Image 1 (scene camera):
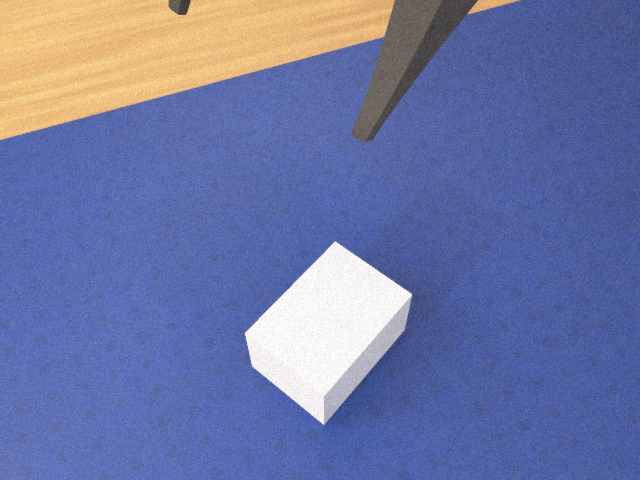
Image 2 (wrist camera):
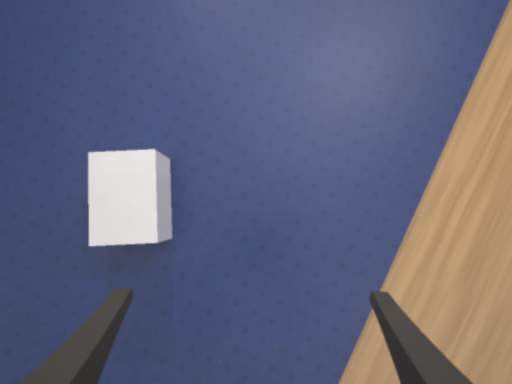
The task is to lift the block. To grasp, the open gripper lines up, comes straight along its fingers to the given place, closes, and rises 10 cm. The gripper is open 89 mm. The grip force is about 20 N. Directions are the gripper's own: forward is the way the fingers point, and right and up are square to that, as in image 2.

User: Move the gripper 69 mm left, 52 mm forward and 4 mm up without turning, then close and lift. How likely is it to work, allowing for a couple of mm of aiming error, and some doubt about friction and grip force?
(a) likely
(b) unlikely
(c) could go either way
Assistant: c

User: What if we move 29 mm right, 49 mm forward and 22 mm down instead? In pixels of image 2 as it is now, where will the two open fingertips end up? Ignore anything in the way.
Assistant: (223, 257) and (383, 259)

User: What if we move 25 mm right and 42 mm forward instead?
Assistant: (212, 230) and (390, 233)

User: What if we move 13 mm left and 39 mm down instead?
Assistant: (116, 359) and (323, 362)

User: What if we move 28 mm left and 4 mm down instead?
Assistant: (60, 299) and (295, 302)

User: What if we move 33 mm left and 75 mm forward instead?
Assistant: (122, 199) and (272, 201)

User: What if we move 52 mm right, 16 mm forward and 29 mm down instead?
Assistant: (268, 315) and (458, 317)

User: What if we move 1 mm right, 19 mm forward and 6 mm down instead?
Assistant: (152, 269) and (354, 272)

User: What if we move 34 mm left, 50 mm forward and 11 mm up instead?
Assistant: (96, 201) and (273, 204)
